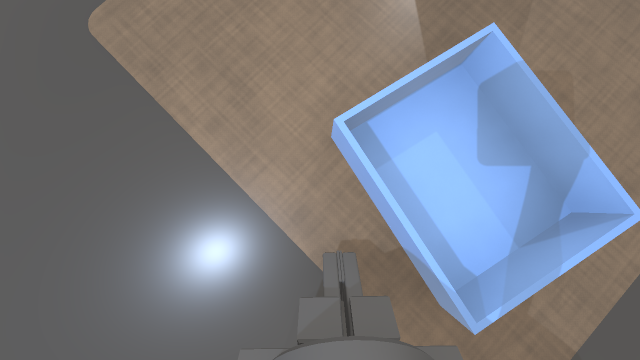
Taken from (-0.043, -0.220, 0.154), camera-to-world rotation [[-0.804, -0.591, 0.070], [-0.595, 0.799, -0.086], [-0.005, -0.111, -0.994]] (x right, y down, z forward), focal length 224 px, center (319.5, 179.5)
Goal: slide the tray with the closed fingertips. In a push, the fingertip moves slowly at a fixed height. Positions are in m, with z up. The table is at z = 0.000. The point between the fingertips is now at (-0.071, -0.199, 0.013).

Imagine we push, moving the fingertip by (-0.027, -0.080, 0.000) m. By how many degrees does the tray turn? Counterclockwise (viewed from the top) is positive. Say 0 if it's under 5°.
0

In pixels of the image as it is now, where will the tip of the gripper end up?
(447, 181)

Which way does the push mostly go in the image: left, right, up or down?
right

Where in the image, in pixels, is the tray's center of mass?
(460, 172)

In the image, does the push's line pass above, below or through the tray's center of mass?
Through it

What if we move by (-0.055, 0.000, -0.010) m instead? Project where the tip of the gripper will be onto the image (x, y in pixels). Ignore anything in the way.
(407, 310)
